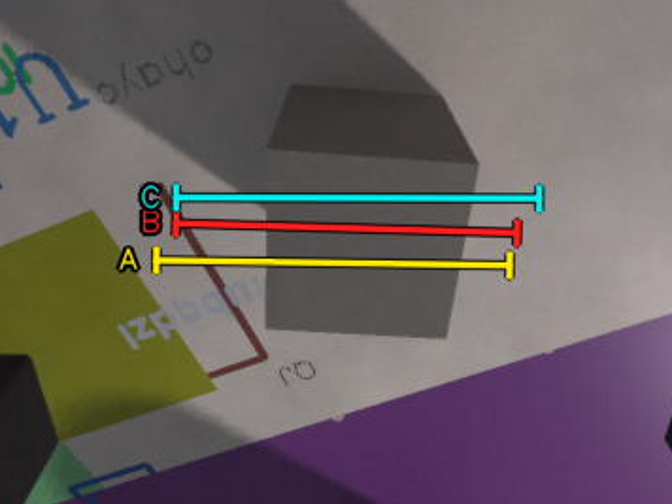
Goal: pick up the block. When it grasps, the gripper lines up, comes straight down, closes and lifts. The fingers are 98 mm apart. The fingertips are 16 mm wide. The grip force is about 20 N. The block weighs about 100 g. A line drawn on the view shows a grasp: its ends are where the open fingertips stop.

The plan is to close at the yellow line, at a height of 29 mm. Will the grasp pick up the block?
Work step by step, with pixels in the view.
Open fingertips: (156, 260) and (509, 265)
Way in: clear.
The fingers overlap it by 26 mm from their tips.
Width at the pads: 44 mm
Once gripped, the pads press on it head-on.
Weight: about 100 g
Center of mass: (362, 201), 20 mm horizontally from the middle of where it's gripped
The pads can hold that.
Answer: Yes.
